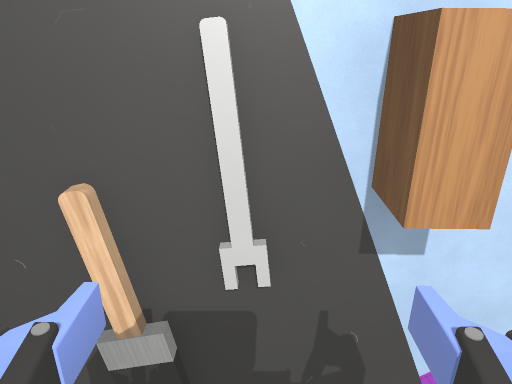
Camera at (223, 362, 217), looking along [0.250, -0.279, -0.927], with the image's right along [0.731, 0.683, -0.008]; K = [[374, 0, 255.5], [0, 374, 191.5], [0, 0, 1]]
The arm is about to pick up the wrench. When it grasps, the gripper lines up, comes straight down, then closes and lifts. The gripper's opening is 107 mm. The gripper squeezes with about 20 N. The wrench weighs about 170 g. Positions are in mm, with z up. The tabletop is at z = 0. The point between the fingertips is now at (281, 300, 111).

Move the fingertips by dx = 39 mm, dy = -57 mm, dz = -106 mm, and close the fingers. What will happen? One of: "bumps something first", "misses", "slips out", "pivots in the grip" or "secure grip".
secure grip

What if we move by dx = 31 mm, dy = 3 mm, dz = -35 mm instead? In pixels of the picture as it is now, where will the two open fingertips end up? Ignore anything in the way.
(193, 288) and (430, 291)

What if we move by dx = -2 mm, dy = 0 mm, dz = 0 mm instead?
(97, 301) and (408, 304)
